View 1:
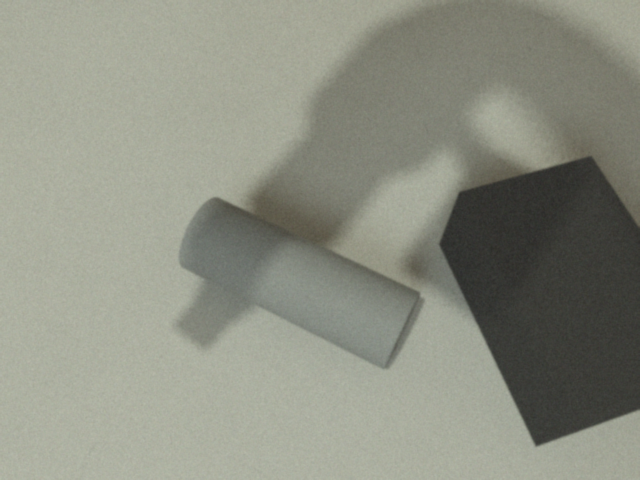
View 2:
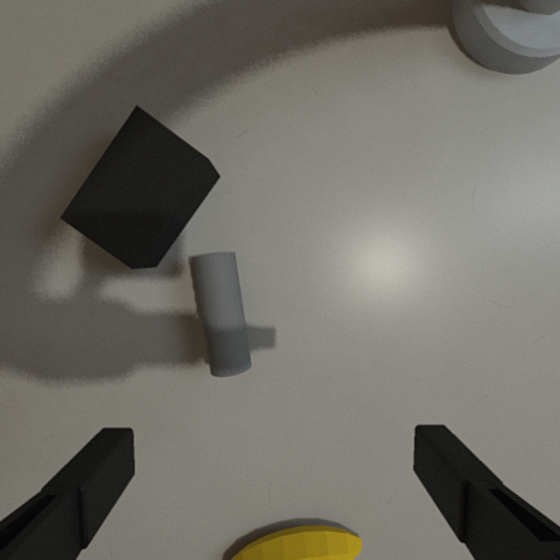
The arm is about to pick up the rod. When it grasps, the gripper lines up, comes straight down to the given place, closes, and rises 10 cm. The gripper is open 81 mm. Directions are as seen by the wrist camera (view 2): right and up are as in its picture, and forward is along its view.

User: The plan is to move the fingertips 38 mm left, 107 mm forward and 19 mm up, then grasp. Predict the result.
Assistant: It's held firmly, and lifts cleanly.

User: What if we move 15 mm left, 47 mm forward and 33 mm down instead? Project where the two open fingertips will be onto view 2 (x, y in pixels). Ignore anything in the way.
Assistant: (153, 463) and (333, 461)

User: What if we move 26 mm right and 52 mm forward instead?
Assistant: (245, 386) and (417, 384)

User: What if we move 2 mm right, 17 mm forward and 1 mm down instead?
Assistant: (164, 423) and (395, 421)

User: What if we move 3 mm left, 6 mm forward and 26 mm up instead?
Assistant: (135, 354) and (394, 352)

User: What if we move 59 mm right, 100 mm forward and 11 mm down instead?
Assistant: (306, 376) and (434, 375)

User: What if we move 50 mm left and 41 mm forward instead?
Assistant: (64, 395) and (253, 394)
